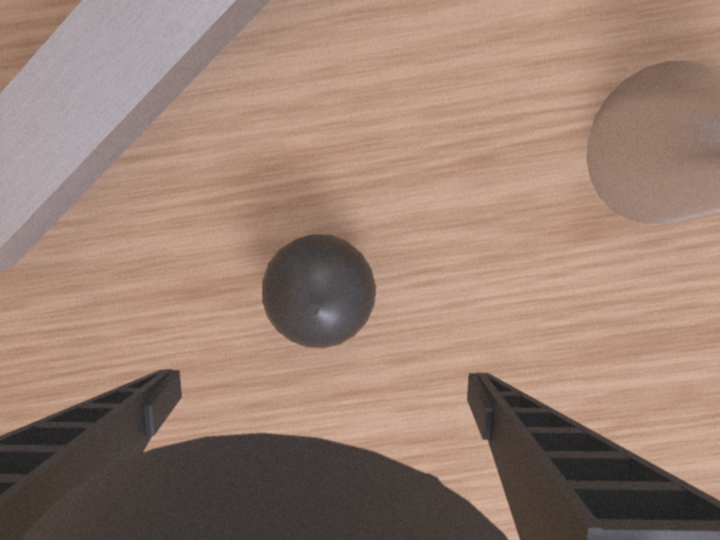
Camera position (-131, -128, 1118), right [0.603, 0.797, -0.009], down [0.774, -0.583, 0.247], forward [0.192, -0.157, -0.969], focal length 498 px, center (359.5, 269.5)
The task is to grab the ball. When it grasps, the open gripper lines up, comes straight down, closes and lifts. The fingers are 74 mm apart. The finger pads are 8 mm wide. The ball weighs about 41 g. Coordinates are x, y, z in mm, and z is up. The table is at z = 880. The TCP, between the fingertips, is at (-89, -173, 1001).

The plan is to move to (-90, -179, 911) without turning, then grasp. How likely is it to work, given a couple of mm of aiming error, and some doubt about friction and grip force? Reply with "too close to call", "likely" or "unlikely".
likely

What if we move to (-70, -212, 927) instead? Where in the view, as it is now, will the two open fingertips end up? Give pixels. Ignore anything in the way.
(204, 384) and (380, 386)

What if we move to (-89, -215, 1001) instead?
(66, 467) and (337, 471)

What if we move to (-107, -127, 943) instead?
(302, 197) and (514, 198)

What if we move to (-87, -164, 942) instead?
(258, 299) and (458, 301)

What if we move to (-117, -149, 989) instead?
(191, 234) and (472, 236)

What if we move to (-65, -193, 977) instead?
(211, 435) and (441, 438)

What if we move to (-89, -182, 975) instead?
(188, 361) and (424, 363)

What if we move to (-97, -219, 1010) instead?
(9, 479) and (302, 482)
